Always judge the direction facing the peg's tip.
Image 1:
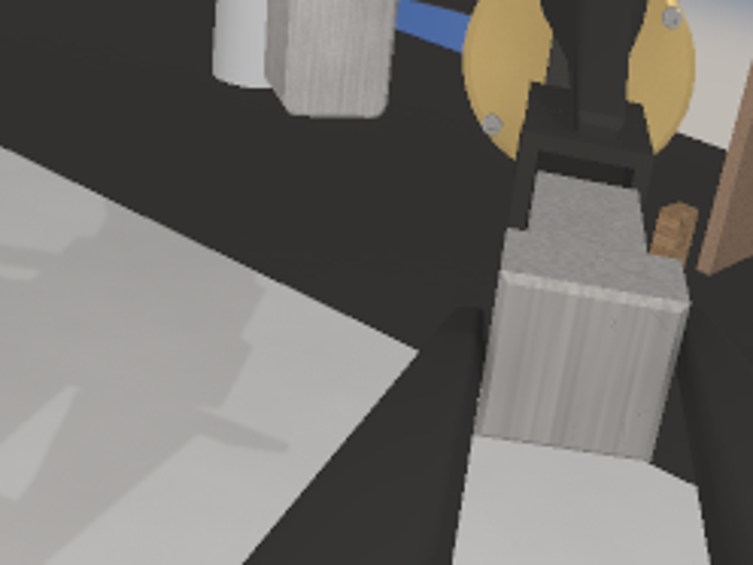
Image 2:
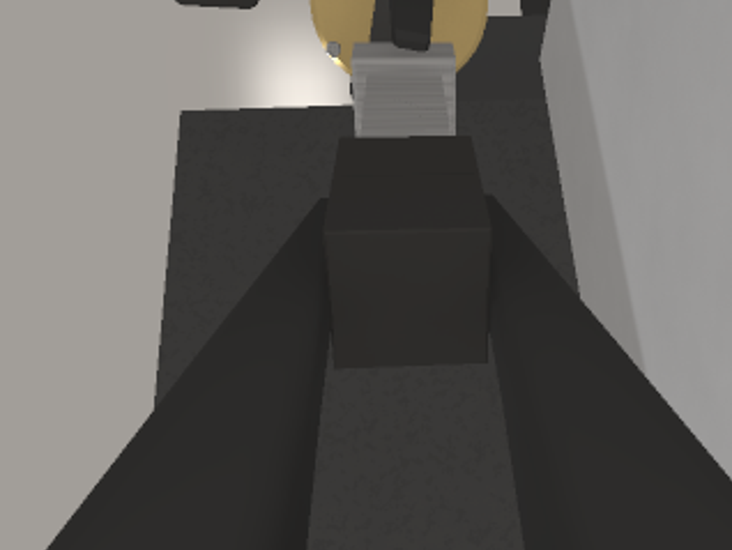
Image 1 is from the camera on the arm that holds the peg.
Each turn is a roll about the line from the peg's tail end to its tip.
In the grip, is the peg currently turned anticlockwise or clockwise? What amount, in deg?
Anticlockwise, 10.8 degrees
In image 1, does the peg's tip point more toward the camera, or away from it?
Away
